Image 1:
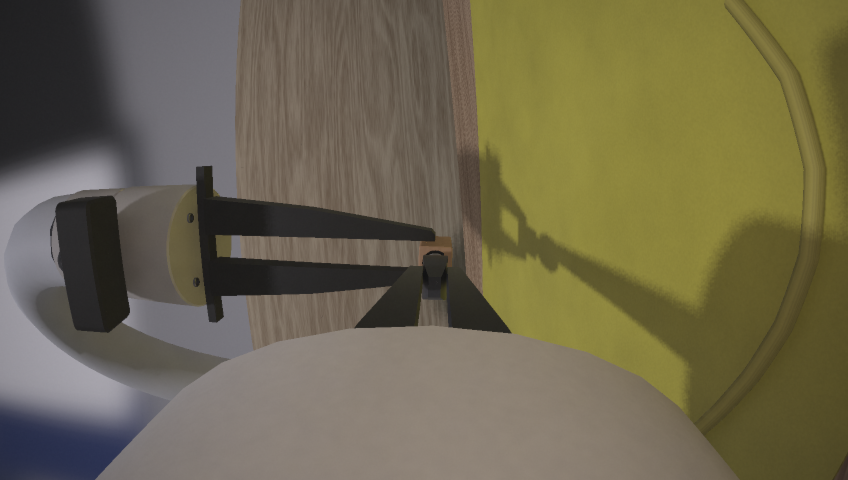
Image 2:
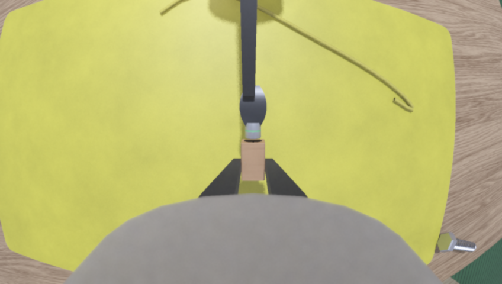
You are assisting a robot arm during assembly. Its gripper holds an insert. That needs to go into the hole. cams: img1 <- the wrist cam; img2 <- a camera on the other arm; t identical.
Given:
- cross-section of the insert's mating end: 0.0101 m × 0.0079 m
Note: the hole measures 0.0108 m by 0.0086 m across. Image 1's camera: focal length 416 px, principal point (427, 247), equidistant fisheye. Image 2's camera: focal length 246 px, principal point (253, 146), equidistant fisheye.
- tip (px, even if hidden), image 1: (435, 264)
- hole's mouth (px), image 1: (435, 263)
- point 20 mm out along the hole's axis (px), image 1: (434, 275)
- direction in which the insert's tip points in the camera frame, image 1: [0.03, -0.22, 0.98]
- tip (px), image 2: (253, 137)
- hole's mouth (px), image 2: (253, 140)
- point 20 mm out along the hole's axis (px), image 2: (253, 109)
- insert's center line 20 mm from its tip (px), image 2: (253, 105)
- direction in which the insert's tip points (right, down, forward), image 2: [0.00, 0.98, 0.20]
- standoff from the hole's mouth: 1.9 mm
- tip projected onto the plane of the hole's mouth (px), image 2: (253, 140)
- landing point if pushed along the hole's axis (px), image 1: (435, 263)
